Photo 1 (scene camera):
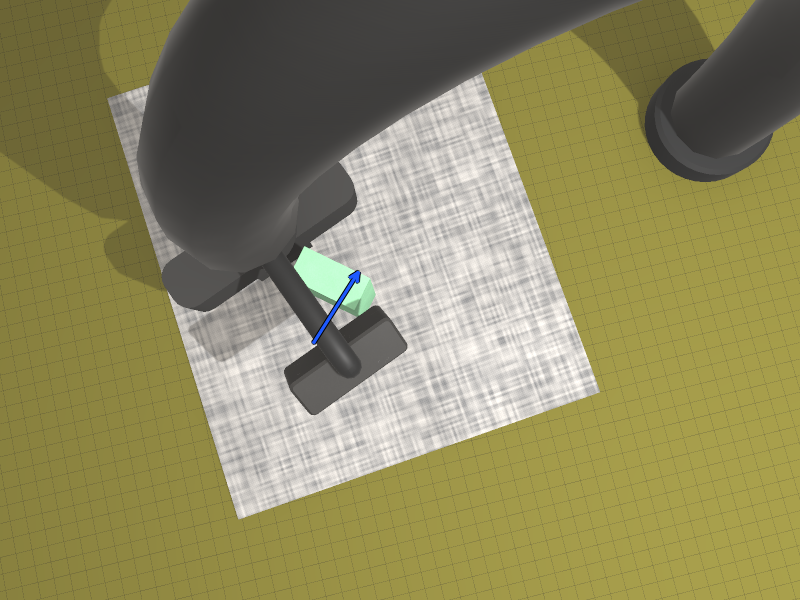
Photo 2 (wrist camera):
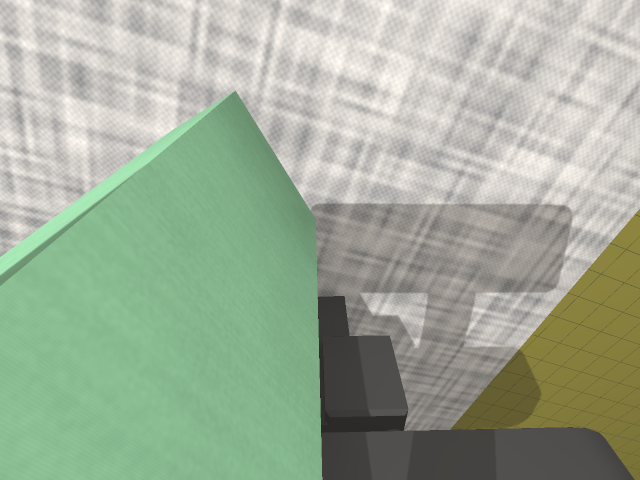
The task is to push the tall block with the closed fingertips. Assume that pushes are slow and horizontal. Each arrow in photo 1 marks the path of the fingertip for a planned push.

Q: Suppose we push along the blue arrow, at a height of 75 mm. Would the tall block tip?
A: Yes.
